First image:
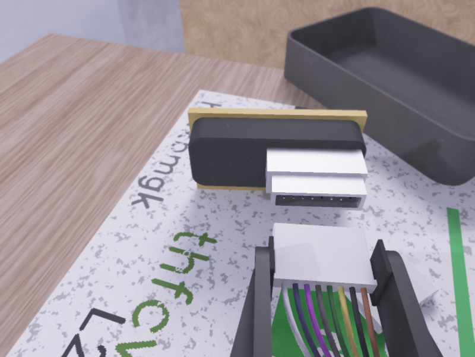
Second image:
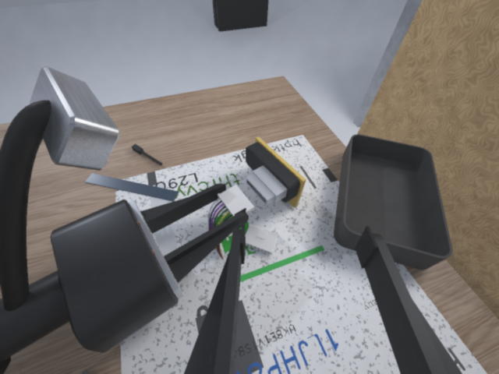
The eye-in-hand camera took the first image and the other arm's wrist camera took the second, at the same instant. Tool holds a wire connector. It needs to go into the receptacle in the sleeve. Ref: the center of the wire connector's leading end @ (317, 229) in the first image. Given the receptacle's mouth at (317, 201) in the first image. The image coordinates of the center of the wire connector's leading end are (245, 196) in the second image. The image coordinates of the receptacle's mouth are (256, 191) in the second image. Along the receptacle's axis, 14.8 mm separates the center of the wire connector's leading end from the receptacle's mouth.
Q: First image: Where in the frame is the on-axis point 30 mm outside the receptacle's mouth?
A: (325, 260)
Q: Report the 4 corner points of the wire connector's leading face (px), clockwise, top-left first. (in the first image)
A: (274, 222), (363, 228), (359, 237), (272, 231)
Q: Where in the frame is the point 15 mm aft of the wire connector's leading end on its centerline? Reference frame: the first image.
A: (320, 262)
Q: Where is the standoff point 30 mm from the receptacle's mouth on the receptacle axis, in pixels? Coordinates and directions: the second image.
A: (234, 203)
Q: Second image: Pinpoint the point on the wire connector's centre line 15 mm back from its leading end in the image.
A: (234, 203)
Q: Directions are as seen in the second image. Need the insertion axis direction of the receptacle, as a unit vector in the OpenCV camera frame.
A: [0.81, -0.46, 0.37]
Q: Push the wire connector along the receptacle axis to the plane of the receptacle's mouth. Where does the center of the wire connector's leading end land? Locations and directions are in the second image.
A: (255, 190)
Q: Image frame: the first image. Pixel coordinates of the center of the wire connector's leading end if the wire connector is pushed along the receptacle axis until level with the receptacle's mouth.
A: (313, 202)
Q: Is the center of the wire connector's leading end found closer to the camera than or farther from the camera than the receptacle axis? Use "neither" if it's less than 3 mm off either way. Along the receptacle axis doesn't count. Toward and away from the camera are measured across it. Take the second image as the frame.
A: neither
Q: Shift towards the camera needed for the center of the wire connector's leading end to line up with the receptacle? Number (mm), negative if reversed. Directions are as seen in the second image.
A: 1.6
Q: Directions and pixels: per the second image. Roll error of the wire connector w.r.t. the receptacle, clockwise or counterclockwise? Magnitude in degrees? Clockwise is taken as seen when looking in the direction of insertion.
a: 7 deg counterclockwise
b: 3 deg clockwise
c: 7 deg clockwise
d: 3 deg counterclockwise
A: b
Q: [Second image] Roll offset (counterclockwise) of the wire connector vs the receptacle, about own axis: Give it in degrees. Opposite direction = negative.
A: -3
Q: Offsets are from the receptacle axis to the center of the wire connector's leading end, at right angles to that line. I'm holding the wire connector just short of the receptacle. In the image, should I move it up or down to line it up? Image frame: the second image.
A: down
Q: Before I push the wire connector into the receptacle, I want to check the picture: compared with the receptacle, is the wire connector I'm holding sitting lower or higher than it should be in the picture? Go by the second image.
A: higher
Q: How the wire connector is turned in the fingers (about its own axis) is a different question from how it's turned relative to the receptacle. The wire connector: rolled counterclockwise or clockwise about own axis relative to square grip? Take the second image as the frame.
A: Clockwise
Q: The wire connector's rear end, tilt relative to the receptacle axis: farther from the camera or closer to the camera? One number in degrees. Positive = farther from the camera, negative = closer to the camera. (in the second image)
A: 3
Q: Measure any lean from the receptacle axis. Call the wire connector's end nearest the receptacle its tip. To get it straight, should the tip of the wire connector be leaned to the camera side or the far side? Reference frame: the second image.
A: Lean it 3° to the far side.
